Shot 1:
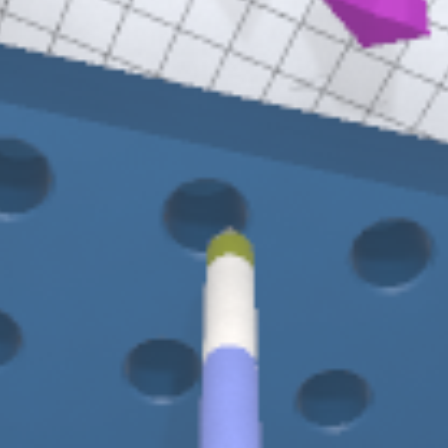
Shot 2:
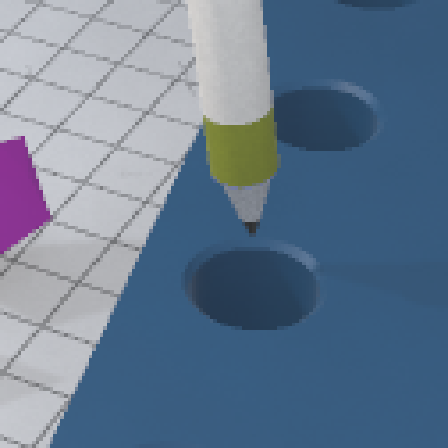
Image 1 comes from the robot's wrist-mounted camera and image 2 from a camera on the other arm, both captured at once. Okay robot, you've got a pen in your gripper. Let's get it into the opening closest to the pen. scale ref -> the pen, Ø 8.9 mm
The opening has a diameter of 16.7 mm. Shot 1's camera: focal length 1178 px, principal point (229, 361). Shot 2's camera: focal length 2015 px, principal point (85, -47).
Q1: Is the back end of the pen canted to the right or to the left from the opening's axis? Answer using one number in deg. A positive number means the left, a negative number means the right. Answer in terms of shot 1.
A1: 2

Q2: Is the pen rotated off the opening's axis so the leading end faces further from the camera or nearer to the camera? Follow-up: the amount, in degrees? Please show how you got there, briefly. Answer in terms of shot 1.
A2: If it were straight, the pen would be seen about 32° from end-on
It's seen about 25° from end-on
Its back end leans 32 - 25 = 7° nearer to the camera, so its leading end points further from the camera
Final answer: Further, 7°
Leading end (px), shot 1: (229, 228)
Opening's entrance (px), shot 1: (205, 219)
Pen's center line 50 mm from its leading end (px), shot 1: (229, 359)
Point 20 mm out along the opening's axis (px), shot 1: (209, 275)
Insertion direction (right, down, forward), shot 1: [-0.05, -0.62, 0.79]
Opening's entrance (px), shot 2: (255, 282)
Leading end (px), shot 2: (252, 232)
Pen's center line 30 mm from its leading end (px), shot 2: (229, 42)
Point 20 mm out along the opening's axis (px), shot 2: (259, 154)
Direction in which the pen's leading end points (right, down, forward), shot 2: [0.14, 0.84, 0.52]
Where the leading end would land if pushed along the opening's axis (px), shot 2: (251, 259)
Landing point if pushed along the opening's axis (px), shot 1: (228, 217)
